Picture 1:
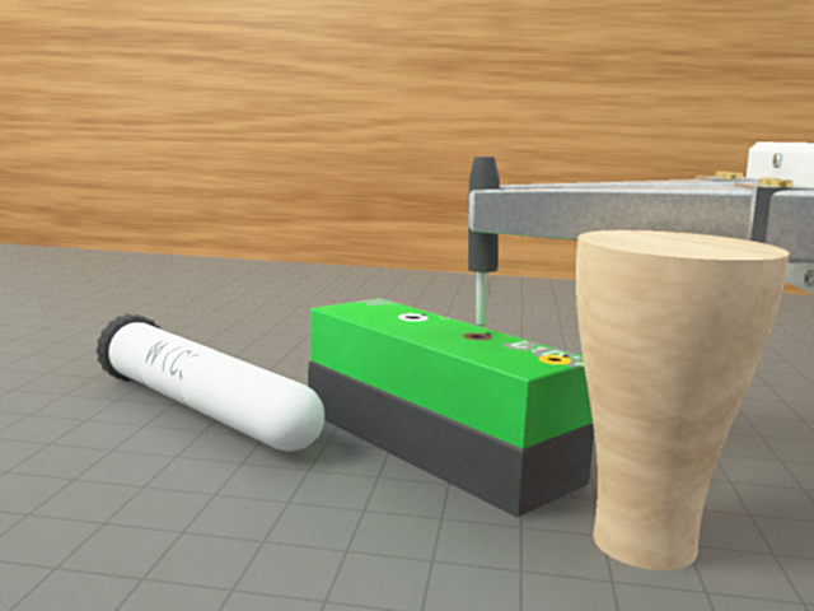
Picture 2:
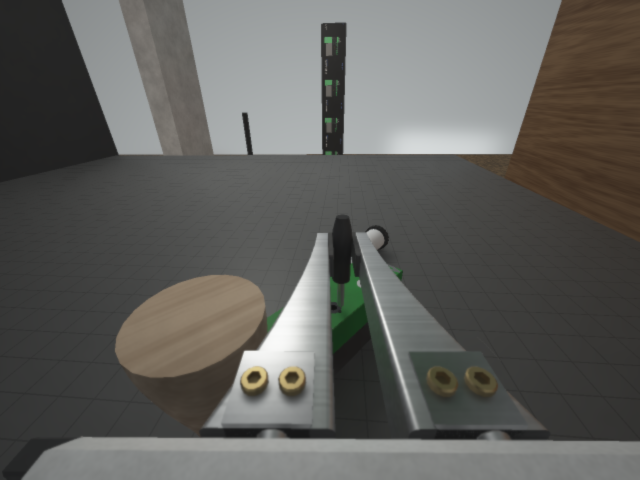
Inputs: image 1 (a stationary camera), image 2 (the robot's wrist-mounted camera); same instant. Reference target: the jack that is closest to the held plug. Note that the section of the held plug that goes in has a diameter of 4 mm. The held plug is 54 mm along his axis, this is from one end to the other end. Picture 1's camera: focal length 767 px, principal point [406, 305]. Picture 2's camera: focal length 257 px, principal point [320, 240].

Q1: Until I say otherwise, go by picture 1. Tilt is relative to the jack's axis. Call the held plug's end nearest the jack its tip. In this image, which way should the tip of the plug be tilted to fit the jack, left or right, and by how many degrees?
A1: Left, 3 degrees

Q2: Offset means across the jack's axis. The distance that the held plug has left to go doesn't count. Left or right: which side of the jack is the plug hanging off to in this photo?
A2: right

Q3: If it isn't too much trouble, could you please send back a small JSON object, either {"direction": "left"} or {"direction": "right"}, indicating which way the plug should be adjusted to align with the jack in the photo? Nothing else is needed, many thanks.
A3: {"direction": "left"}

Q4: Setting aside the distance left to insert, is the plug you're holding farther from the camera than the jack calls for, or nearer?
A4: Farther
